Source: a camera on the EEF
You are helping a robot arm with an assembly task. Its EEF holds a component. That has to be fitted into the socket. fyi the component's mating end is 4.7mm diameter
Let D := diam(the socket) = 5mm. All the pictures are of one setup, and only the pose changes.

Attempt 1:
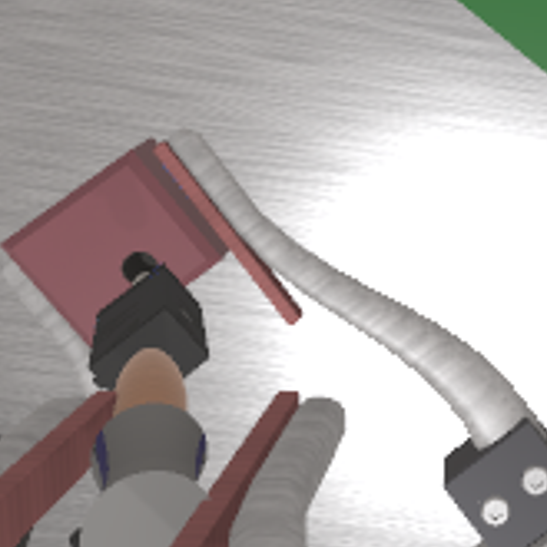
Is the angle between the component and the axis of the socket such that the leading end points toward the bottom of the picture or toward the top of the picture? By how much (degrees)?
Down, 1°
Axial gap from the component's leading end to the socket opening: 11.1 mm

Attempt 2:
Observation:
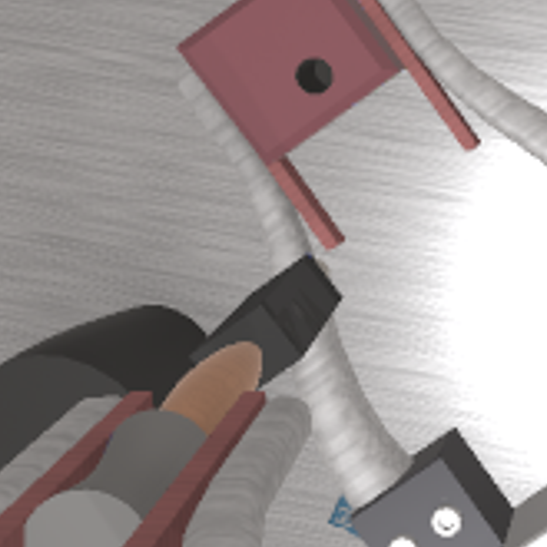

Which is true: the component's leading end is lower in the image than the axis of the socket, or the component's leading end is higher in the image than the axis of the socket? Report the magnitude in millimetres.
Lower, 28.3 mm

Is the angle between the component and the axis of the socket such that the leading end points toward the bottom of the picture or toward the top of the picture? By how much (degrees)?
0°

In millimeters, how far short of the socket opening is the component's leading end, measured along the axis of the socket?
Can't tell exactly from nearly end-on: roughly 0 to 8 mm. A look from the side would settle it.

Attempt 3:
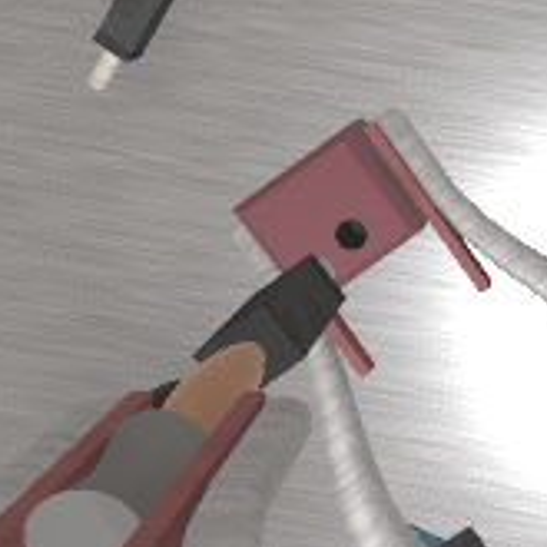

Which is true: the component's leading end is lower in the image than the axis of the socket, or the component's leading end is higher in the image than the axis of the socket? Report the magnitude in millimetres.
0.0 mm

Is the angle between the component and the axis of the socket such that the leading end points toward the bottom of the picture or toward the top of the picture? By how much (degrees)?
0°
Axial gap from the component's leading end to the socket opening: 24.5 mm

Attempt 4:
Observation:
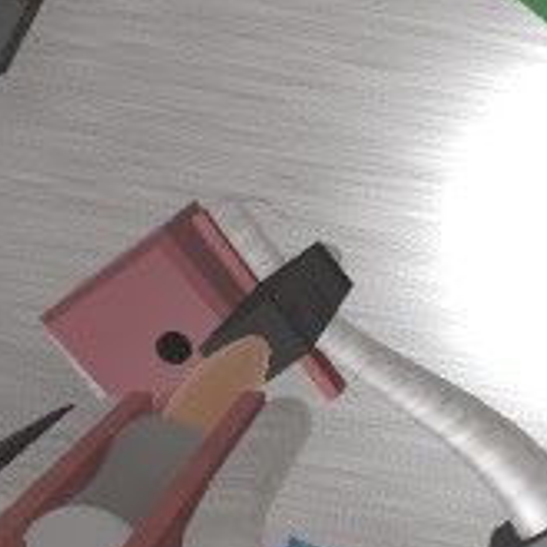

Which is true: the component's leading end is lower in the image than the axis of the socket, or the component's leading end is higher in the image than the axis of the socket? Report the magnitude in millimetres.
Higher, 13.9 mm

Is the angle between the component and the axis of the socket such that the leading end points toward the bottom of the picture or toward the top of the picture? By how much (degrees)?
Down, 3°
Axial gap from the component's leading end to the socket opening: 0.3 mm

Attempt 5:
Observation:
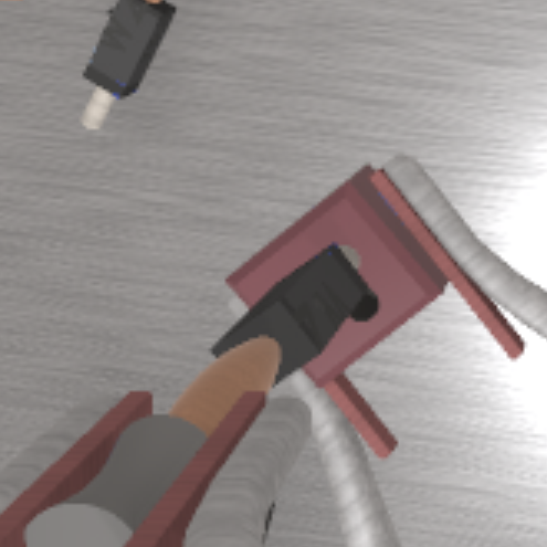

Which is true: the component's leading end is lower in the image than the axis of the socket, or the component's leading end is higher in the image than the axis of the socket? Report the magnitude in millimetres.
Higher, 6.6 mm

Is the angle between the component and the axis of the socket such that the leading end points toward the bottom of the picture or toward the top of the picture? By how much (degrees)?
Up, 1°
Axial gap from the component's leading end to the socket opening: 0.2 mm

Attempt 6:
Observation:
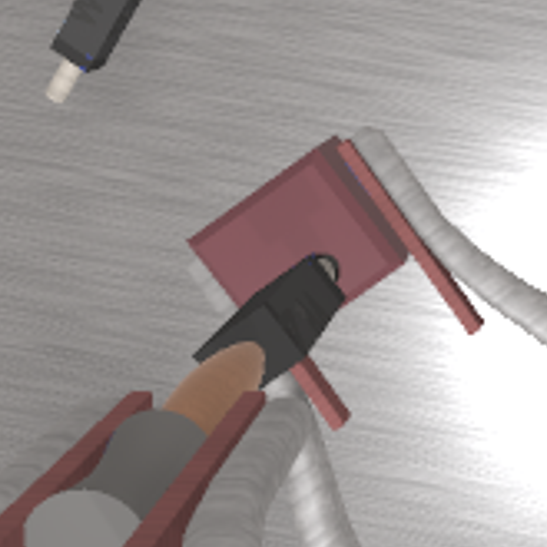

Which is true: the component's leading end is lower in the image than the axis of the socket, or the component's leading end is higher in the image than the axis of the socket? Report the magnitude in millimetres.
0.0 mm

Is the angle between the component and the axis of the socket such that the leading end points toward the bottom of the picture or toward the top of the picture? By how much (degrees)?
0°
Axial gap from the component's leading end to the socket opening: 1.7 mm
